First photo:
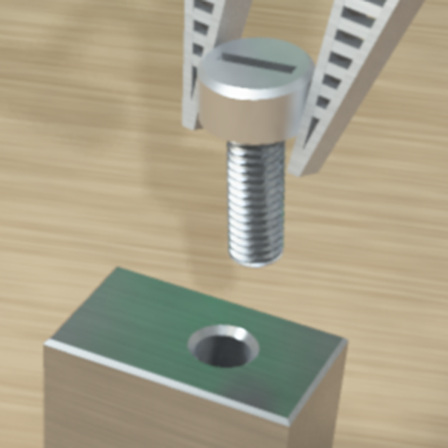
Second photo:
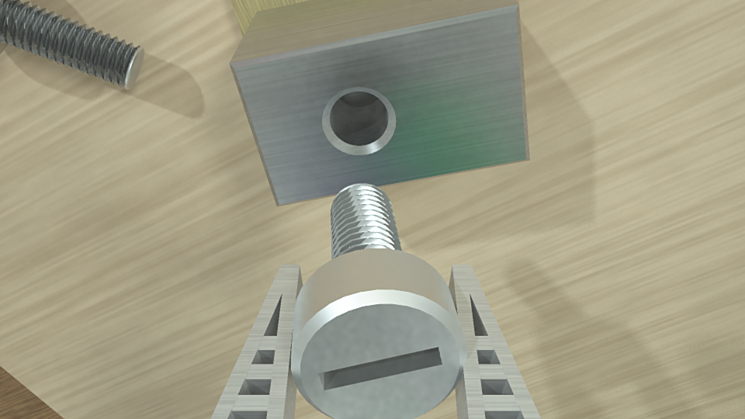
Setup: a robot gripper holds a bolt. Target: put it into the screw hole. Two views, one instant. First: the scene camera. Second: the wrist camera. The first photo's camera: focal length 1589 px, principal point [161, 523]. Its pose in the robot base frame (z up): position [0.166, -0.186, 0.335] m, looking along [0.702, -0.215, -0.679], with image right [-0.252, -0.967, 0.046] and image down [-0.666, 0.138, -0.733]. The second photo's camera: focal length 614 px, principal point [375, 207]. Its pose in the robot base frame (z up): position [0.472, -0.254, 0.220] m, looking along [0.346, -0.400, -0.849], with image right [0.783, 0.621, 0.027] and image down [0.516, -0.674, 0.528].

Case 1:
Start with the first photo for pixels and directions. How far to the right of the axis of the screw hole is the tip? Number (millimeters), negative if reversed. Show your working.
Tip at [255, 252], screw hole at [223, 346]
Gap along the axis ≈ 25.2 mm
Pushed straight in, it lands at [248, 325]
Its miss has a component of 22.8 px right
Scale that way ≈ 3.46 px/mm
Offset = 22.8 / 3.46 = 6.6 mm
So: +6.6
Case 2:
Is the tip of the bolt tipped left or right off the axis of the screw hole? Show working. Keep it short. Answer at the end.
Tip at [255, 252]
50 mm back along its center line: [256, 92]
If it were straight, that would be at [272, 89]
The difference has a component of 16.0 px left
At about 3.86 px/mm, that's 16.0 / 3.86 = 4.1 mm
Its tail end leans asin(4.1 / 50) = 5° that way, so its tip points right
So: Right
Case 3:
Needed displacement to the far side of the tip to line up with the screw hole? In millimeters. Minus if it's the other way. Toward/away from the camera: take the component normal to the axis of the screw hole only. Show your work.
The first photo: tip at [255, 252], screw hole at [223, 346]
The second photo: tip at [361, 209], screw hole at [359, 122]
Let g be the gap along the axis, d the offset away from the first photo's camera, and s the offset to the right in the first photo
s ≈ 6.6 mm
In the first photo it looks 26.8 mm out along the axis: 0.81 g + 0.59 d - 0.01 s = 26.8
In the second photo it looks 0.3 mm across the axis (right is positive): 0.53 d - 0.85 s = 0.3
Solving: g = 25.0 mm, d = 11.2 mm
So: -11.2
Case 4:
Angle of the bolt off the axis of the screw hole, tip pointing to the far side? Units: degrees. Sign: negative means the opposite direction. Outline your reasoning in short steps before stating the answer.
If it were straight, the bolt would be seen about 57° from end-on
It's seen about 55° from end-on
Its tail end leans 57 - 55 = 2° to the near side, so its tip points to the far side
So: +2
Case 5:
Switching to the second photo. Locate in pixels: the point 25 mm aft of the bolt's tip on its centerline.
[367, 263]
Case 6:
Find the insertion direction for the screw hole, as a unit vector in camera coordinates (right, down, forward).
[-0.03, -0.53, 0.85]
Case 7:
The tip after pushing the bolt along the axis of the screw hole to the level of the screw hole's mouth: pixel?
[360, 163]
